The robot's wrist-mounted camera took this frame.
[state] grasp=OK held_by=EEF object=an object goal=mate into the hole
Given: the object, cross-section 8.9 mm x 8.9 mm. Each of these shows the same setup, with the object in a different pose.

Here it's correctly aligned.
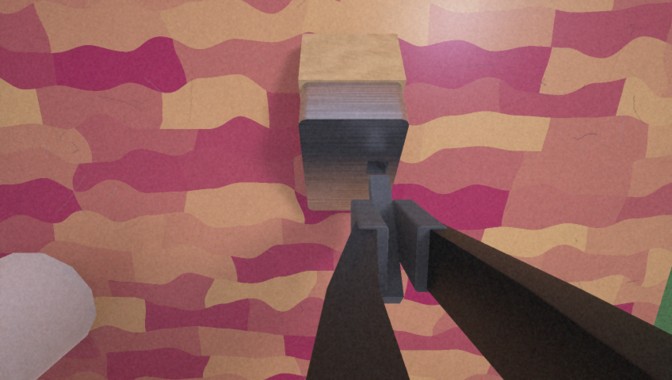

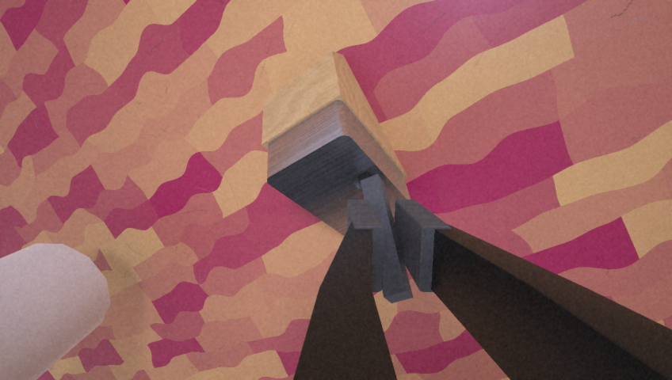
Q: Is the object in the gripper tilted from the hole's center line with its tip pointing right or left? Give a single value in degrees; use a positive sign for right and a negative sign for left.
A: 0
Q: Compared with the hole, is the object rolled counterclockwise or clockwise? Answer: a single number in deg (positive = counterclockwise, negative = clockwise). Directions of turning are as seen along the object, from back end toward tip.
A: -6
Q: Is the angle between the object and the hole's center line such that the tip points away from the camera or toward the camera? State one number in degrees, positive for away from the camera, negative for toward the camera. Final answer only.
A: 0
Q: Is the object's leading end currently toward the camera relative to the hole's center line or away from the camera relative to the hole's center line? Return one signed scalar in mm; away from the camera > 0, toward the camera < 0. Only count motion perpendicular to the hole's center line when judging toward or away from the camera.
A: -0.9
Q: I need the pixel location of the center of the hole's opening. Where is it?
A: (363, 180)
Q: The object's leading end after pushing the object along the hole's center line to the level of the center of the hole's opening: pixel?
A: (371, 177)
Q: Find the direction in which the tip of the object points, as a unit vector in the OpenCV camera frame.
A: [-0.10, -0.79, 0.60]

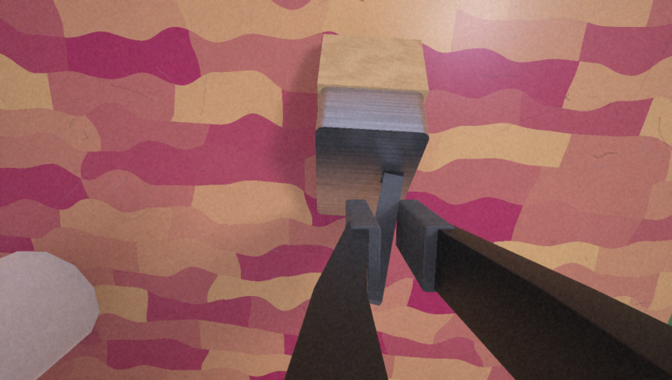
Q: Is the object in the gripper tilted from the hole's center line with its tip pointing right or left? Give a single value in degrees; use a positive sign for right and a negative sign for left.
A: 12
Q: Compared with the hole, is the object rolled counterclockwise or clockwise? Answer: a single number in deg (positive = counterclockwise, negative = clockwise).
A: 2
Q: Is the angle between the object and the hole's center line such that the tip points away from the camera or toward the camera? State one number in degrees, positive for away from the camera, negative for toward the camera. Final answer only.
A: -3
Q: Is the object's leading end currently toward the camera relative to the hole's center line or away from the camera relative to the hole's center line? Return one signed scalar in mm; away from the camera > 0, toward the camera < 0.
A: -2.3
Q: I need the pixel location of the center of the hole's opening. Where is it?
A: (391, 177)
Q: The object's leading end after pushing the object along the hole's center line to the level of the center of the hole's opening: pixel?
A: (392, 174)
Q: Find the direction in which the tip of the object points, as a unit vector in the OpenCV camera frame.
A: [0.24, -0.87, 0.43]

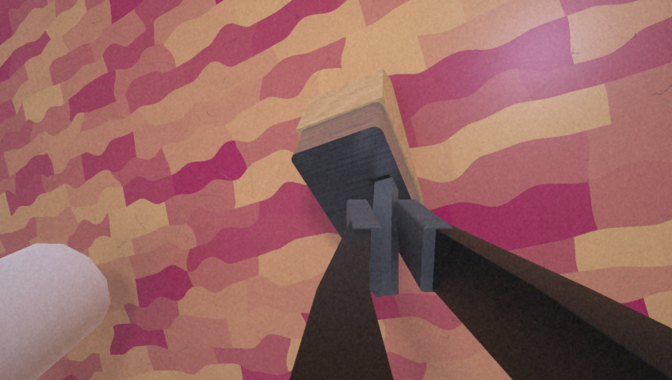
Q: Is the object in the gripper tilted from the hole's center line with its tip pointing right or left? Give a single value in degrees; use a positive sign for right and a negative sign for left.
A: 1
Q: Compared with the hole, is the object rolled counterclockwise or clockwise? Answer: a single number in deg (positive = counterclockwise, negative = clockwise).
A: 0
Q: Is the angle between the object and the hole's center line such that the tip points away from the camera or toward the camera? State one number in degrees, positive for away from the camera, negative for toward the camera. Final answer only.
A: -3
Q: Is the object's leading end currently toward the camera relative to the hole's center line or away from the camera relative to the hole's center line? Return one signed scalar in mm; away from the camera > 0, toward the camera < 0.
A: -0.1
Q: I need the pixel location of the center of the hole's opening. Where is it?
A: (382, 184)
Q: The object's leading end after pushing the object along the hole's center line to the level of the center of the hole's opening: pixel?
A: (386, 184)
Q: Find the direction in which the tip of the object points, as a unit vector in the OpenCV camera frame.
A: [0.14, -0.69, 0.71]

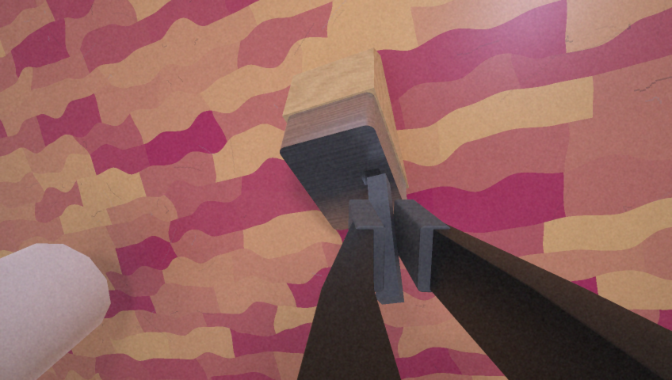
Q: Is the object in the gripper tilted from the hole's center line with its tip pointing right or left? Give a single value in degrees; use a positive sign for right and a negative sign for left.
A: -4
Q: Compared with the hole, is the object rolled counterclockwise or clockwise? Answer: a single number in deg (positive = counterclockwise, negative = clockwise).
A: -1
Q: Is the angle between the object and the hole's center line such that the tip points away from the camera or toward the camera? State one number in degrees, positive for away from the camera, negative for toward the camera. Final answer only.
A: -5
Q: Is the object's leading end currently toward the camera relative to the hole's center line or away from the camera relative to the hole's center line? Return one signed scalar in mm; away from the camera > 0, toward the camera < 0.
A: -2.9
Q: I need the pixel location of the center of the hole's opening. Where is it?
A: (371, 176)
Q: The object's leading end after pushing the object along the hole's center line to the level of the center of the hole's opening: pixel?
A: (378, 172)
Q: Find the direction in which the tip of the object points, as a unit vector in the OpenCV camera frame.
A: [0.00, -0.83, 0.55]

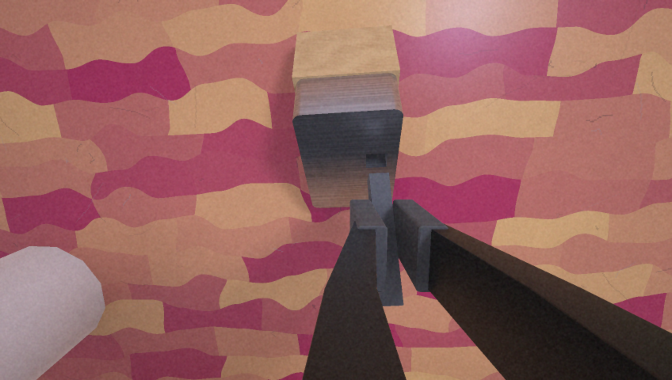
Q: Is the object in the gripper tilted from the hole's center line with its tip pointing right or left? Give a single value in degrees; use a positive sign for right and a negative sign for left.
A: 0
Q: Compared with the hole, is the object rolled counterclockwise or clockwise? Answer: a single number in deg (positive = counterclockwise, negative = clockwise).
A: -5
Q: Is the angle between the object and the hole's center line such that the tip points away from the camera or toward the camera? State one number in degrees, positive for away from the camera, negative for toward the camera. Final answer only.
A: -14
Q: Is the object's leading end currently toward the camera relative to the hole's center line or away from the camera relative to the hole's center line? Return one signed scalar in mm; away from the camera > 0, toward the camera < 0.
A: -2.0
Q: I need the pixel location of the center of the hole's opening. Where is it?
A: (376, 160)
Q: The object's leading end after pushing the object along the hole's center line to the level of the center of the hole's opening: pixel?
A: (375, 158)
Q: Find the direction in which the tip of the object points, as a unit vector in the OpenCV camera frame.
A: [-0.04, -0.94, 0.34]

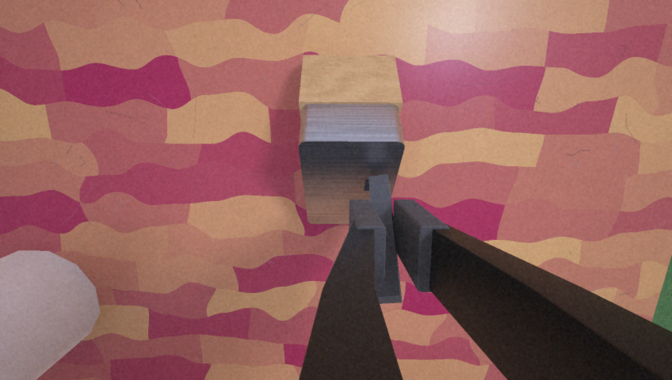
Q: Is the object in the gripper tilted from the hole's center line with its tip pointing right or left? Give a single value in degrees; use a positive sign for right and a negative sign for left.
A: 0
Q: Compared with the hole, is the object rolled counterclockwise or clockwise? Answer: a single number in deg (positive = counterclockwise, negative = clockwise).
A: 15
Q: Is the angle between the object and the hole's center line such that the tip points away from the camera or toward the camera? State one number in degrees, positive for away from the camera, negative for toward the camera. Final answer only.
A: 0
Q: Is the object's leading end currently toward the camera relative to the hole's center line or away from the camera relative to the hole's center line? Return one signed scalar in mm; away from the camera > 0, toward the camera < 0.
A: -8.7
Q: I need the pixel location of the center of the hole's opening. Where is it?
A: (374, 185)
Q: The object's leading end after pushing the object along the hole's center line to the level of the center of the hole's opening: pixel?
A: (378, 174)
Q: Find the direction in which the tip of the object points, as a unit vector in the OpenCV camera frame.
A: [0.02, -0.83, 0.56]

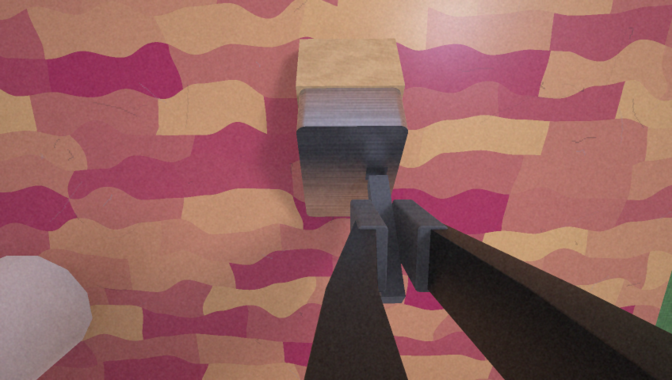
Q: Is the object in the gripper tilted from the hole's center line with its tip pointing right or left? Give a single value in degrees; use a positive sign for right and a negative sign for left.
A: -1
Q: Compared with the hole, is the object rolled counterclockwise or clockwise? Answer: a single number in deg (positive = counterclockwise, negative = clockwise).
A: 0
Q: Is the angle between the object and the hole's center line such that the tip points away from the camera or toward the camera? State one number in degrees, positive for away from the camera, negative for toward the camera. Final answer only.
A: 0
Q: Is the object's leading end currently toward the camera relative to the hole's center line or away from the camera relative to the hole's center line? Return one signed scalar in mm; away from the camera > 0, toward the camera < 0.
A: -0.2
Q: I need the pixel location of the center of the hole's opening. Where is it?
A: (376, 173)
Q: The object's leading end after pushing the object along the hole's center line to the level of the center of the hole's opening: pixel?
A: (376, 173)
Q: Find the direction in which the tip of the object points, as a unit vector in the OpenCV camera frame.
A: [-0.02, -0.83, 0.56]
